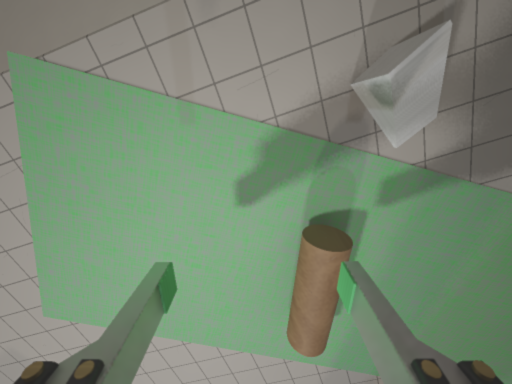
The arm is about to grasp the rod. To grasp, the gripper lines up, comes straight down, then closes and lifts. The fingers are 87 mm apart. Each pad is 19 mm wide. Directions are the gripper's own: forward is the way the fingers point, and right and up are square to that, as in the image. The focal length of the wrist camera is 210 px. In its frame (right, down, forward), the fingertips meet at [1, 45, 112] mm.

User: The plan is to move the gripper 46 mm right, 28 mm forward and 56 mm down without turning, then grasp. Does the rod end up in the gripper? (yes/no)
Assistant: no

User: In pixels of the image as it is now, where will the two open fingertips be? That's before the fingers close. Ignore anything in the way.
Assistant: [260, 307] and [377, 306]

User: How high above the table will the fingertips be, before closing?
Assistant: 30 mm

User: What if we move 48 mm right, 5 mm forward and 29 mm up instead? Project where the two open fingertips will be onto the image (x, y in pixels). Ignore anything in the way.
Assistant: [265, 223] and [438, 223]

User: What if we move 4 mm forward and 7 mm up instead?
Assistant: [175, 260] and [338, 259]

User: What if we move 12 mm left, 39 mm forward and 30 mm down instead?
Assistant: [183, 268] and [298, 268]

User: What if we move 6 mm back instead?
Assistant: [170, 285] and [343, 284]

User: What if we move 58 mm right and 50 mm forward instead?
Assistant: [276, 226] and [392, 226]

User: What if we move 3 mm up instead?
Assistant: [174, 270] and [339, 270]

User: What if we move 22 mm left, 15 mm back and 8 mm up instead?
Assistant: [111, 285] and [304, 285]
